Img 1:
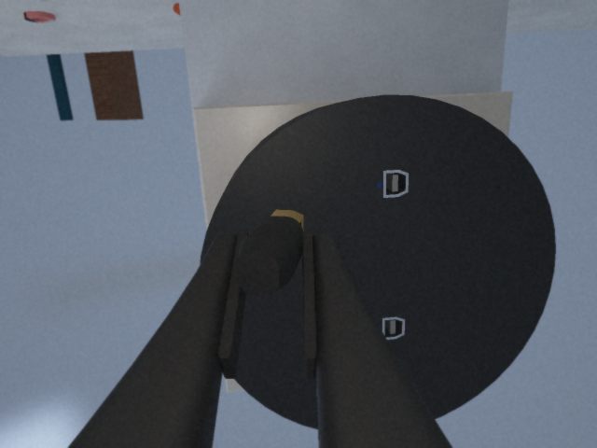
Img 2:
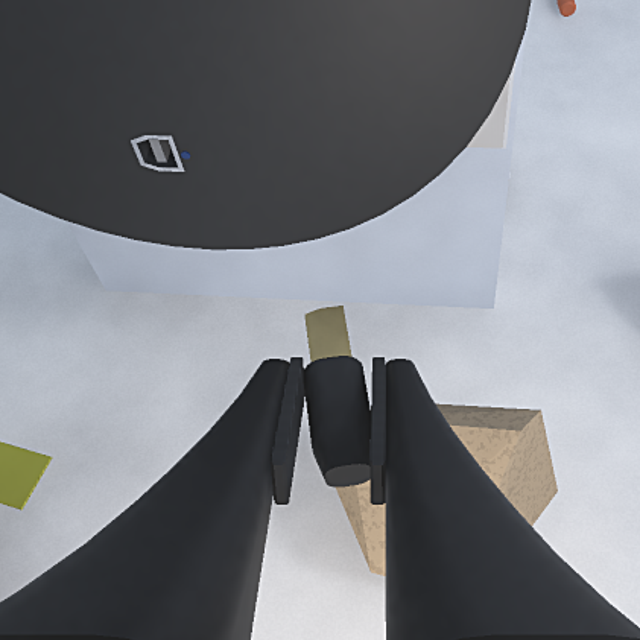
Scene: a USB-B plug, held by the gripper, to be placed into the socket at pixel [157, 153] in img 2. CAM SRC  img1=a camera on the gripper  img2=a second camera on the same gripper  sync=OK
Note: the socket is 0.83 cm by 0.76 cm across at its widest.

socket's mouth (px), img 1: (395, 183)
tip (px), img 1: (290, 224)
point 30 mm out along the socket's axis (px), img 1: (429, 199)
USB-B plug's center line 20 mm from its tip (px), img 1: (273, 250)
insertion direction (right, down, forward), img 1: [-0.09, -0.26, 0.96]
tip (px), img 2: (324, 319)
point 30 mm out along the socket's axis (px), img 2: (121, 258)
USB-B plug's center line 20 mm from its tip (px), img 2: (338, 411)
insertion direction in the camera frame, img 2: [0.09, -0.86, 0.51]
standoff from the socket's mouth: 43.2 mm
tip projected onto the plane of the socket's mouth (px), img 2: (351, 155)
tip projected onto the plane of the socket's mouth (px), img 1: (281, 194)

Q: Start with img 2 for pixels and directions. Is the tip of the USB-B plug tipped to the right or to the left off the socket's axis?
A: left

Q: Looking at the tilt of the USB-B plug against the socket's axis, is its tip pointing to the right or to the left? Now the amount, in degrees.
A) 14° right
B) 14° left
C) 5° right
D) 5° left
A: B

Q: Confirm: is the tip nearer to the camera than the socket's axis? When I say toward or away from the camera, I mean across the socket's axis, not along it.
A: yes

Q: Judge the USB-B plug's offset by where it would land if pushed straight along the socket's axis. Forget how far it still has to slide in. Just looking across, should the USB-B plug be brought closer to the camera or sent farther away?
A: farther away

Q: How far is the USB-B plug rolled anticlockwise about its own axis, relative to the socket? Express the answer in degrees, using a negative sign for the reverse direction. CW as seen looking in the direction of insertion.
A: -3

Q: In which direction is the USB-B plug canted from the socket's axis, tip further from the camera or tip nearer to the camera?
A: further

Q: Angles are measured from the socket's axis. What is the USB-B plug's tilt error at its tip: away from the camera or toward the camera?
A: The tip is off by 6° away from the camera.

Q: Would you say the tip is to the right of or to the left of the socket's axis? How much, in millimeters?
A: 40.3 mm right

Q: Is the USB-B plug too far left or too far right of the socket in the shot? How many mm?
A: Right, 40.3 mm
